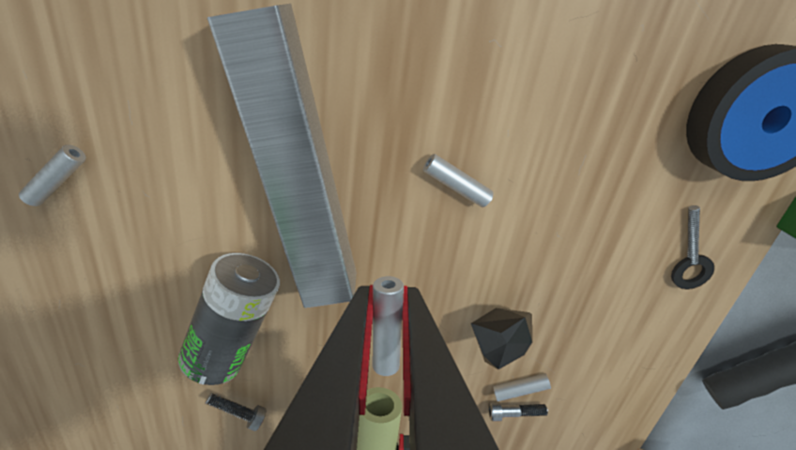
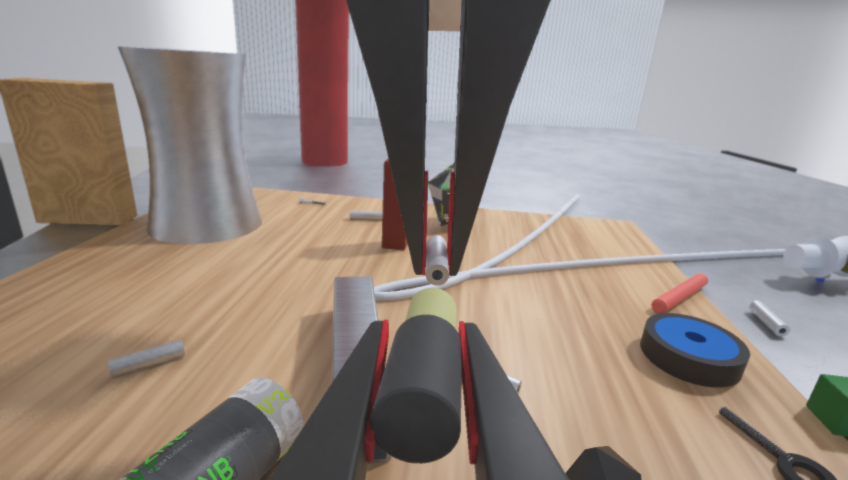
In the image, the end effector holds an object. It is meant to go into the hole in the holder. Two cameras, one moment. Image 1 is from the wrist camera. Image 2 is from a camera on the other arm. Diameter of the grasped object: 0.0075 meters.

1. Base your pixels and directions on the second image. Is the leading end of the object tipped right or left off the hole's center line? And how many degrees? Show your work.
Leading end at [437, 275]
20 mm back along its center line: [436, 251]
If it were straight, that would be at [440, 254]
The difference has a component of 4.3 px left
At about 2.79 px/mm, that's 4.3 / 2.79 = 1.5 mm
Its tail end leans asin(1.5 / 20) = 4° that way, so its leading end points right
=> Right, 4°
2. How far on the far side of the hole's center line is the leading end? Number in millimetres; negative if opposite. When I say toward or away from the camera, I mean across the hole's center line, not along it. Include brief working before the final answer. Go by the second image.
The second image: leading end at [437, 275], hole at [432, 309]
The first image: leading end at [385, 365], hole at [379, 404]
Let g be the gap along the axis, d the offset away from the second image's camera, and s the offset to the right in the second image
s ≈ -0.1 mm
In the second image it looks 11.0 mm out along the axis: 0.44 g - 0.9 d = 11.0
In the first image it looks 10.0 mm out along the axis: 0.68 g + 0.72 d + 0.12 s = 10.0
Solving: g = 18.2 mm, d = -3.3 mm
=> -3.3
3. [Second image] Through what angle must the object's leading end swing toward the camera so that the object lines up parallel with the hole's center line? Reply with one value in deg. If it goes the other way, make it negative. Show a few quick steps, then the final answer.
Leading end at [437, 275]
20 mm back along its center line: [436, 251]
If it were straight, that would be at [440, 254]
The difference has a component of 2.7 px toward the camera
At about 2.64 px/mm, that's 2.7 / 2.64 = 1.0 mm
Its tail end leans asin(1.0 / 20) = 3° that way, so its leading end points away from the camera
=> 3
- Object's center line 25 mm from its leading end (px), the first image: [388, 290]
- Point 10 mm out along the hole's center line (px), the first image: [382, 378]
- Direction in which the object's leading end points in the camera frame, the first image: [-0.04, 0.89, 0.46]
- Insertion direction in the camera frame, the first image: [-0.11, 0.91, 0.41]
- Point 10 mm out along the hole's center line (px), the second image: [434, 295]
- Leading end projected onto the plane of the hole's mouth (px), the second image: [433, 298]
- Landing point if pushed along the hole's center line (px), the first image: [380, 413]
